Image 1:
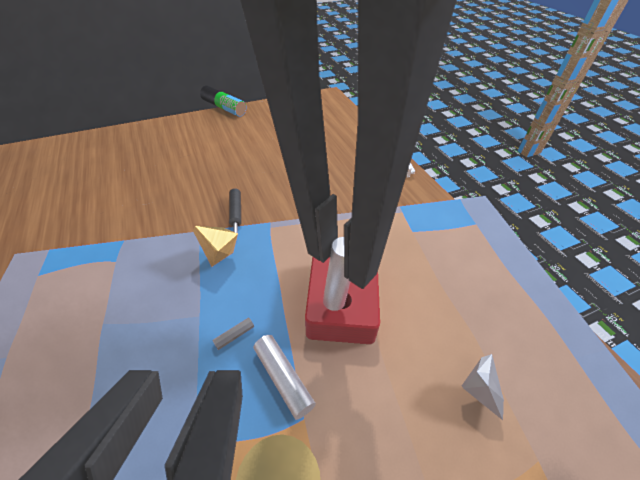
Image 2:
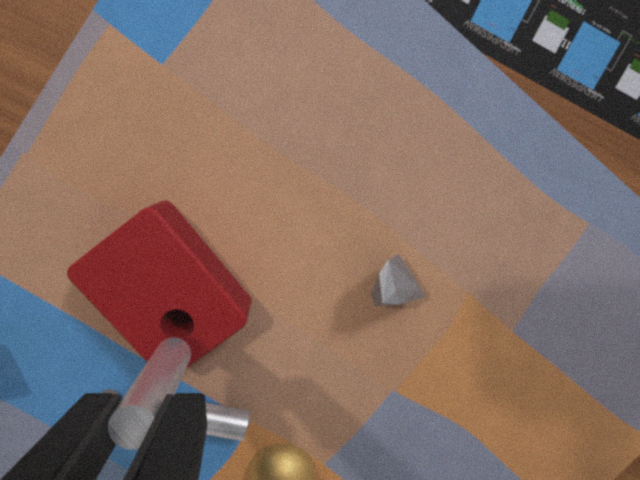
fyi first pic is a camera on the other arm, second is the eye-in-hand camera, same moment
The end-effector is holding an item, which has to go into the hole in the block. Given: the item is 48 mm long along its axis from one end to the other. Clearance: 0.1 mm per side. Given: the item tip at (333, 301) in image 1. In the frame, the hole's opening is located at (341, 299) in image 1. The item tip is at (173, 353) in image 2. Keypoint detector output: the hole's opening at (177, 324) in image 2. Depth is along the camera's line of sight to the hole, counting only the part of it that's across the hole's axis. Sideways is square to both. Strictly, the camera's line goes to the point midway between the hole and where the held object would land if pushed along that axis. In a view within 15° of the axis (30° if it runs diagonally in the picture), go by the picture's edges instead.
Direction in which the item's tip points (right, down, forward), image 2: [-0.08, -0.15, 0.99]
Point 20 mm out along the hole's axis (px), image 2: (162, 348)
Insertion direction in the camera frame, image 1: [-0.01, 0.68, 0.74]
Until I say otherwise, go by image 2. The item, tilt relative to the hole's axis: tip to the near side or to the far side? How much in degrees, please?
Far side, 5°
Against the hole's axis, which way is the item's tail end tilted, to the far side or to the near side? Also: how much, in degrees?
Near side, 5°
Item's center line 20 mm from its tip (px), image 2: (159, 378)
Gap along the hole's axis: 8.6 mm
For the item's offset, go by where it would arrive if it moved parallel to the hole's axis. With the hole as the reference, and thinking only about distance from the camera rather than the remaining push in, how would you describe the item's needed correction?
Closer to the camera
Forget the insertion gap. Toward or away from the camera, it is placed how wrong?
Too far away from the camera
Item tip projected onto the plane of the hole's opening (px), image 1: (333, 308)
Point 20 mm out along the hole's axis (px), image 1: (343, 280)
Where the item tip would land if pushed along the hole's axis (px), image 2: (179, 343)
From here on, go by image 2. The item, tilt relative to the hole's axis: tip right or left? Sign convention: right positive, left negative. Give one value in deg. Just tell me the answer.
0
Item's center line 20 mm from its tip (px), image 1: (338, 280)
